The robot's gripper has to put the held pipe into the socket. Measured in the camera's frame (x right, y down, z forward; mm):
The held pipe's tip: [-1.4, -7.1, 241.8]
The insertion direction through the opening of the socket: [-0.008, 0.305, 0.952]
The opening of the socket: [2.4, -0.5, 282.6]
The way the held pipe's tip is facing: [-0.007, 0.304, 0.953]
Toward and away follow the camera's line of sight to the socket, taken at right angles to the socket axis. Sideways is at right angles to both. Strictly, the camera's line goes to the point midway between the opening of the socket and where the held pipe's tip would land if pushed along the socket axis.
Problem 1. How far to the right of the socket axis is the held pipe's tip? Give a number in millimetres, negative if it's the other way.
-4

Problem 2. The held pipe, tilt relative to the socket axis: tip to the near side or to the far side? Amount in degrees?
0 degrees

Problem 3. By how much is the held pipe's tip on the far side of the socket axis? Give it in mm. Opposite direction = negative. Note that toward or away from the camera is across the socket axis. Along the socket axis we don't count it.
-6
